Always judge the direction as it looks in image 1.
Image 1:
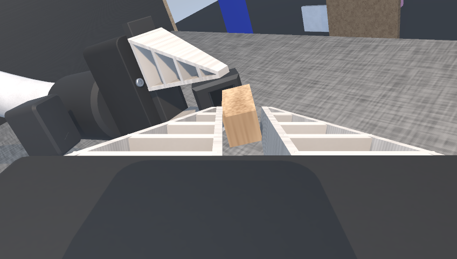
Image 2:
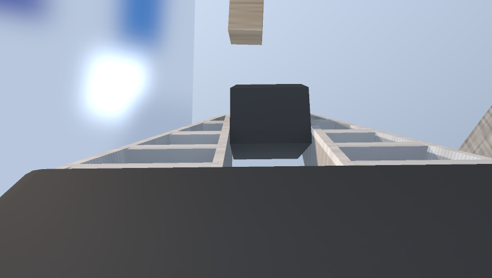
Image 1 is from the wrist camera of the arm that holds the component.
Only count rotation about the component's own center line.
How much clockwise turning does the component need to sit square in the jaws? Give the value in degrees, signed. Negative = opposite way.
14
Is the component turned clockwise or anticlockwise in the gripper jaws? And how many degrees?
14° anticlockwise
